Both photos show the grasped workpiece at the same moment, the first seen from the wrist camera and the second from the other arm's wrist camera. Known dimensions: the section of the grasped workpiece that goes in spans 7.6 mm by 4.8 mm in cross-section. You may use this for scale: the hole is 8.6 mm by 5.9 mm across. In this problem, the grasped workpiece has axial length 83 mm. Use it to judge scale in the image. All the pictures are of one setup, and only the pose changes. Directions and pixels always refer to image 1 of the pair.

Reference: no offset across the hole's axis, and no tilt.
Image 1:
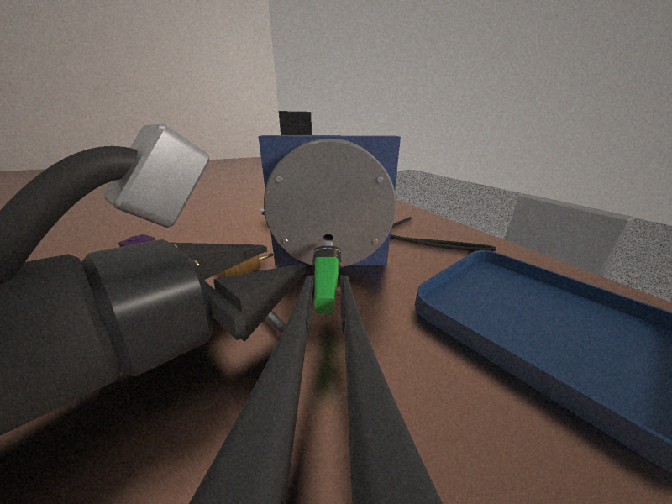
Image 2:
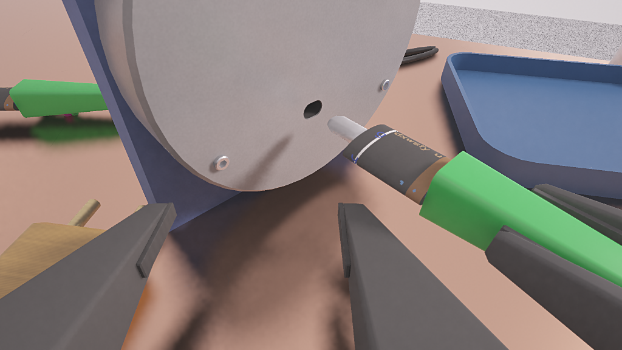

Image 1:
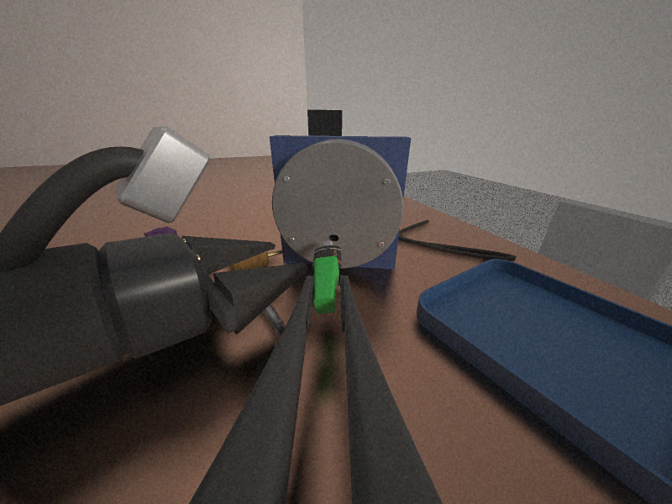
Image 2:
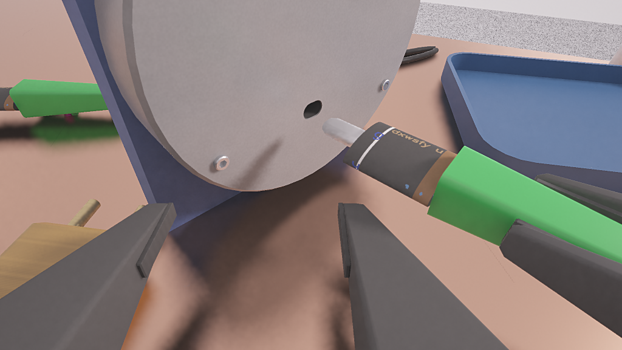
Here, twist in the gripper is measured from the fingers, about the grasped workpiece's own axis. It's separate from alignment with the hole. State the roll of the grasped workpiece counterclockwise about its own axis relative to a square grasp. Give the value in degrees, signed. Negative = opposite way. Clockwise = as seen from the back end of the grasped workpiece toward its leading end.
7
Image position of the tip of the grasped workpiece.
(328, 242)
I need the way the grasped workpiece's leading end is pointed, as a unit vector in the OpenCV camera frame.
[-0.02, -0.46, 0.89]
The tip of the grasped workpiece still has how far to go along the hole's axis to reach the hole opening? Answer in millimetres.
10.6 mm
